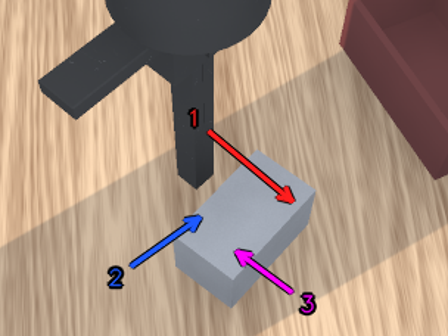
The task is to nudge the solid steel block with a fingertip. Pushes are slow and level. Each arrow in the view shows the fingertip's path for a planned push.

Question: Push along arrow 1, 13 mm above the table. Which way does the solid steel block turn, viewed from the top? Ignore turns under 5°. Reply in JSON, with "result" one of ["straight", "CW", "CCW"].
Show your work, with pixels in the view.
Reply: The push goes from (209, 132) to (291, 200).
In the view, it goes mostly right.
The center of mass is at (244, 229).
The push's line passes above the center of mass.
Pushing right, above the center of mass, turns it clockwise.
Answer: {"result": "CW"}
